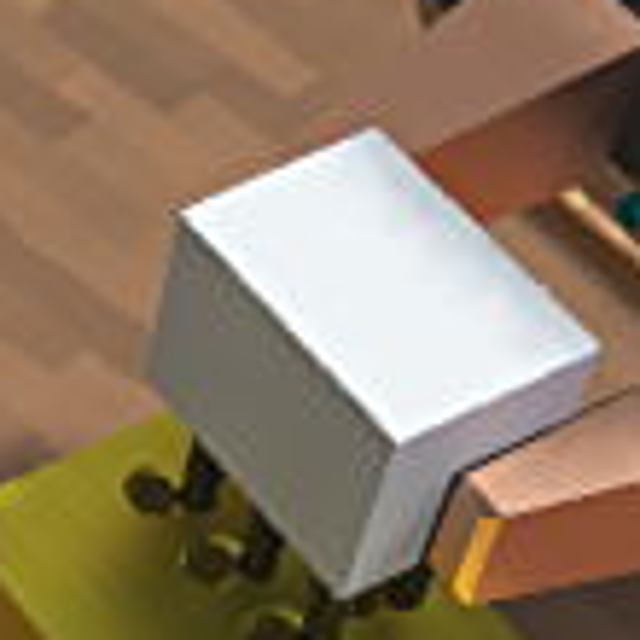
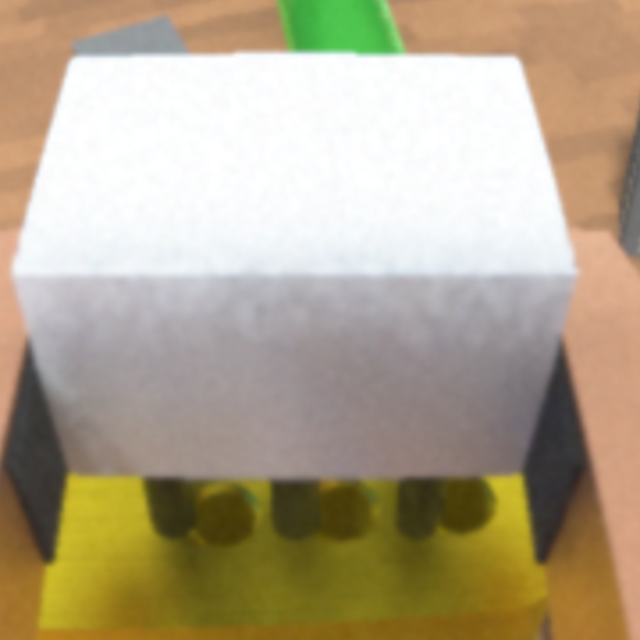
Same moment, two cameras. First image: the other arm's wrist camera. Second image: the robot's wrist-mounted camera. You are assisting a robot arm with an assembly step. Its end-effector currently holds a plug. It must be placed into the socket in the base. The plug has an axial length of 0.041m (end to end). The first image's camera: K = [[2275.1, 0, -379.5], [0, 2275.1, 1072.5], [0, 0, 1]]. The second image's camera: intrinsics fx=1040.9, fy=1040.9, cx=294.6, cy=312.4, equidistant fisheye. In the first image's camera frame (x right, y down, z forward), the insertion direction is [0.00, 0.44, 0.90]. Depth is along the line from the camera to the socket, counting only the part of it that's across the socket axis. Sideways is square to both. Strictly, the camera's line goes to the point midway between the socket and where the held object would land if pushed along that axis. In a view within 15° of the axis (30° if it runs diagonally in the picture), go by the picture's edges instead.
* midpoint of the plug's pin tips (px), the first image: (299, 546)
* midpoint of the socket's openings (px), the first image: (255, 540)
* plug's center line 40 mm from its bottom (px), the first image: (383, 285)
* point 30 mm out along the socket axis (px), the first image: (326, 360)
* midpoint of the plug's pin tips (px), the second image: (295, 469)
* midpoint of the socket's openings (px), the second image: (337, 459)
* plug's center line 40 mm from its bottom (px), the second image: (295, 160)
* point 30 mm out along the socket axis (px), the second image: (330, 261)
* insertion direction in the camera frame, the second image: [0.05, 0.65, 0.76]
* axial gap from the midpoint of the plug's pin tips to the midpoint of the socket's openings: 2.2 mm
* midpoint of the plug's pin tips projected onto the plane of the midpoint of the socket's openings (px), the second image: (296, 481)
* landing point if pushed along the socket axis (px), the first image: (293, 559)

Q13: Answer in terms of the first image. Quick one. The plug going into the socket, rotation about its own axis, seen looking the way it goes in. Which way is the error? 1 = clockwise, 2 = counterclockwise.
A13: 1

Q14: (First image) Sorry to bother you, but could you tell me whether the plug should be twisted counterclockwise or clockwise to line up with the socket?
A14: Counterclockwise

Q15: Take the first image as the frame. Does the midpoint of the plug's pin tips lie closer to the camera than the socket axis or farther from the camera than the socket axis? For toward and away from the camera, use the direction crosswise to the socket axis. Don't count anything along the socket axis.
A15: closer

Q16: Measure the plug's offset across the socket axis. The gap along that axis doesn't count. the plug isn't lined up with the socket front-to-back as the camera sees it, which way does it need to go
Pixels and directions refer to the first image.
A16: back, away from the camera

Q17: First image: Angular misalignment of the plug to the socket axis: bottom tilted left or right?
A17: right

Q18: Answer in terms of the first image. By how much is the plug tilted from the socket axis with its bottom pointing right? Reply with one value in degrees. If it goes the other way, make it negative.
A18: 4
